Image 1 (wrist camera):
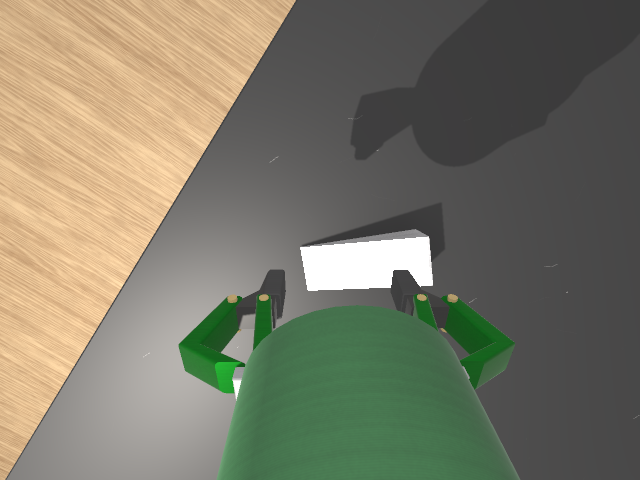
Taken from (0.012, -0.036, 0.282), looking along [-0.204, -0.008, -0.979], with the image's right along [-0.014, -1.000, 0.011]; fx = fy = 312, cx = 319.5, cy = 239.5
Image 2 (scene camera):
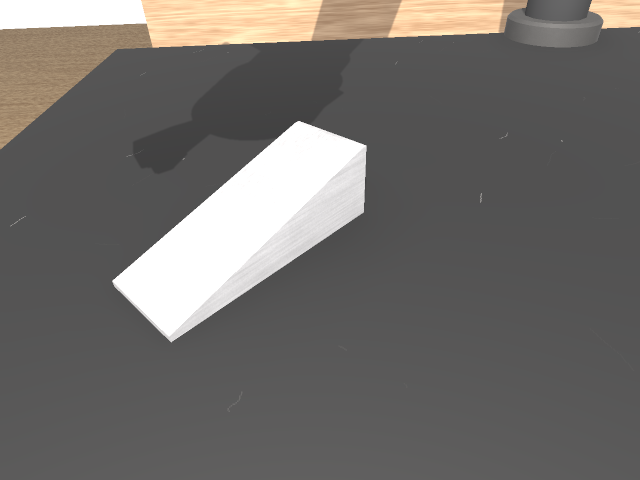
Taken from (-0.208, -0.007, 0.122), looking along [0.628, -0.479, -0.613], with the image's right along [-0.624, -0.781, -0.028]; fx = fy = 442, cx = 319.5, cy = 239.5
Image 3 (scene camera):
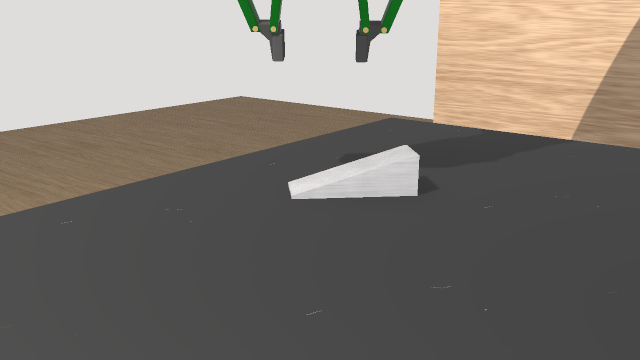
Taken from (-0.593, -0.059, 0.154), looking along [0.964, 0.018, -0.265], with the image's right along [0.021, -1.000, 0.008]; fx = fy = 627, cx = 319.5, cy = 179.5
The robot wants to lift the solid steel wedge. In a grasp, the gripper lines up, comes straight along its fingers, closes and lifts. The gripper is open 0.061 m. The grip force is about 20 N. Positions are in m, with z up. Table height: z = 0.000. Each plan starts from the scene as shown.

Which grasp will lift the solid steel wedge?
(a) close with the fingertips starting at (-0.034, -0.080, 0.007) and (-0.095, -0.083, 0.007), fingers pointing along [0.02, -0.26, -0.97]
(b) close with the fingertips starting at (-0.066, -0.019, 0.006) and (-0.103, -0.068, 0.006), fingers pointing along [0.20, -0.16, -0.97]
(a)

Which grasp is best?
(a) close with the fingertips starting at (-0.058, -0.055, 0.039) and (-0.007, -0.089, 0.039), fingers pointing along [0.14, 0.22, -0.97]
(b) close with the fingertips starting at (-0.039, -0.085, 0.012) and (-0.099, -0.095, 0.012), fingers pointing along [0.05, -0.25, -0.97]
(b)

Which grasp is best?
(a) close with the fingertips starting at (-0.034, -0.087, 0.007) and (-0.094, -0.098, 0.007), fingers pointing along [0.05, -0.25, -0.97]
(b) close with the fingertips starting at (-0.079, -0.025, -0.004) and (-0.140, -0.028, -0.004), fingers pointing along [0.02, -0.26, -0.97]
(a)
